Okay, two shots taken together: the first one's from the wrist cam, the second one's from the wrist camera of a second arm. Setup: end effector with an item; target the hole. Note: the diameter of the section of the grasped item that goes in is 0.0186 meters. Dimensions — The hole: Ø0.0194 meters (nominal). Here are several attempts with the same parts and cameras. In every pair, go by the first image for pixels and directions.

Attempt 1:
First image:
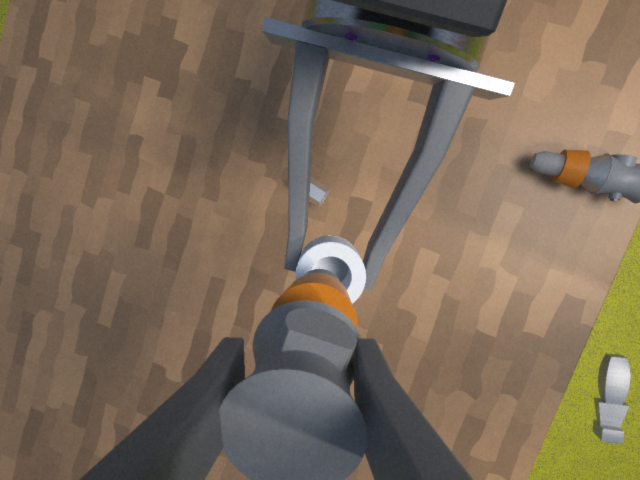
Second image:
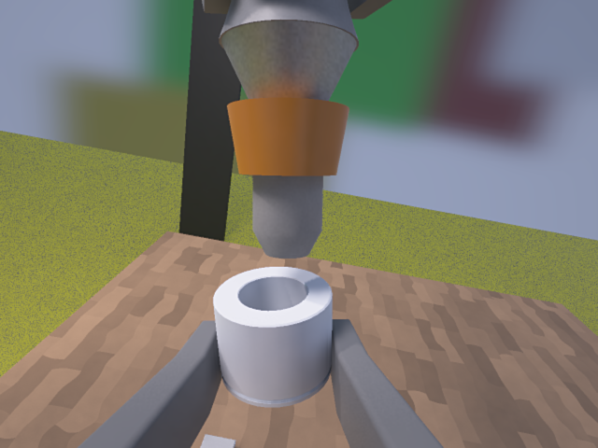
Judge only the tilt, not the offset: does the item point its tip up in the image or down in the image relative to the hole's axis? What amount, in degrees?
up, 9°
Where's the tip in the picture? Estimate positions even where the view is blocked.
x=321, y=283

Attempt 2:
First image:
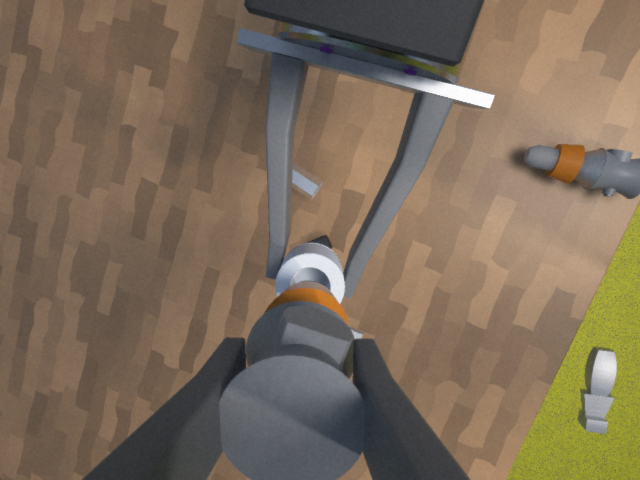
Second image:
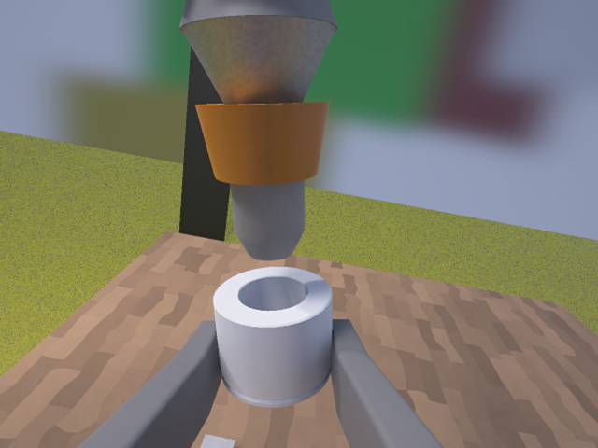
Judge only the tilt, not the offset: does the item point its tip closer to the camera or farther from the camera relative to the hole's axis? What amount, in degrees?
0°
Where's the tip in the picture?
x=308, y=296
